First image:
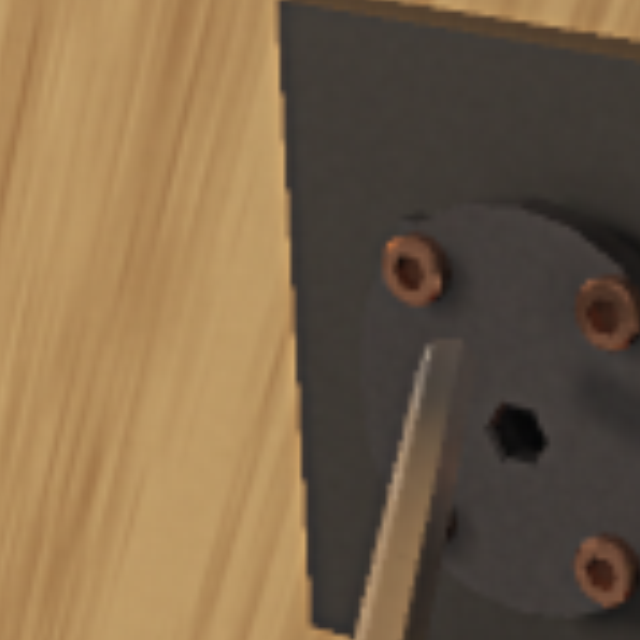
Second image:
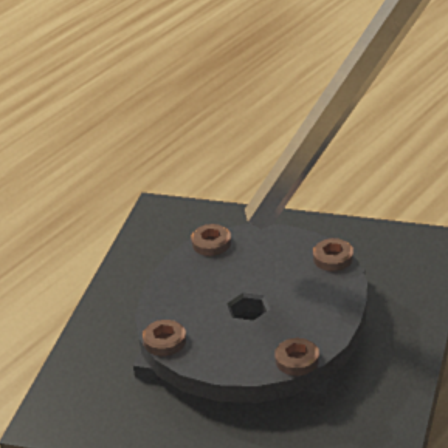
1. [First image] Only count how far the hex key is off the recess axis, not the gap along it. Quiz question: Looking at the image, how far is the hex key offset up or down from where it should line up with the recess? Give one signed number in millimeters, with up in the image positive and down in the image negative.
+6.5 mm

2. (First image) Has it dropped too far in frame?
No

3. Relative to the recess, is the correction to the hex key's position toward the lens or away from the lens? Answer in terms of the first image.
Away from the lens

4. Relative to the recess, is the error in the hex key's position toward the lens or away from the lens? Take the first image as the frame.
Toward the lens

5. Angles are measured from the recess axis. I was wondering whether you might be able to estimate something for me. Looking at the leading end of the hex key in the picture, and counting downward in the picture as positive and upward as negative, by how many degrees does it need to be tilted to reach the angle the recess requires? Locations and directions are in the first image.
+18°

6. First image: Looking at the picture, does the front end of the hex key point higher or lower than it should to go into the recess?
higher

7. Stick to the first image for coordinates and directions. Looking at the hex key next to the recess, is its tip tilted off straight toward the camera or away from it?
Its tip is tilted off away from the camera.
